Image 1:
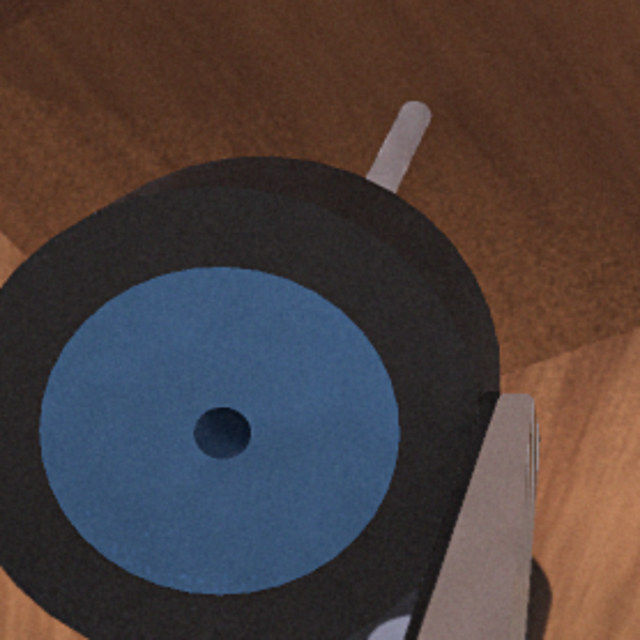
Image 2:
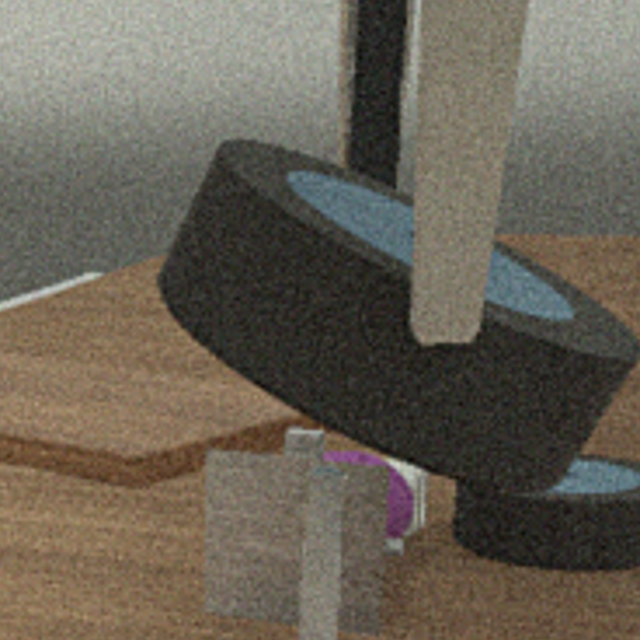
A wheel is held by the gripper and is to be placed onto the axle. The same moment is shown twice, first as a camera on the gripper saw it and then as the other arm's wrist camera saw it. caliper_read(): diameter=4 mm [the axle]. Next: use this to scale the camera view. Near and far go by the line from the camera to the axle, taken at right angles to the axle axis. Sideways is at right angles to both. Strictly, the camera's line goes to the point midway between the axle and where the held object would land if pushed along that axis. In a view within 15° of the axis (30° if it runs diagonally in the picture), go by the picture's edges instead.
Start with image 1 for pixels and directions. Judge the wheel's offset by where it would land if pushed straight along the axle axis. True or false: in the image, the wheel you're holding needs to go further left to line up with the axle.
False
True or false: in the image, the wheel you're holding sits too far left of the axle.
True
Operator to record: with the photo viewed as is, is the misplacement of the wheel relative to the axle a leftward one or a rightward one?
Leftward
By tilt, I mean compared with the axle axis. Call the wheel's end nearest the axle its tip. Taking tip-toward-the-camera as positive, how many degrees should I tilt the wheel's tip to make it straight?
25 degrees
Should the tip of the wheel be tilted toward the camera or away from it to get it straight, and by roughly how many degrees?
Toward the camera, 25°
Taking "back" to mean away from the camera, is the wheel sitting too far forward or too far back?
too far forward
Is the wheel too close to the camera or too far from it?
Too close
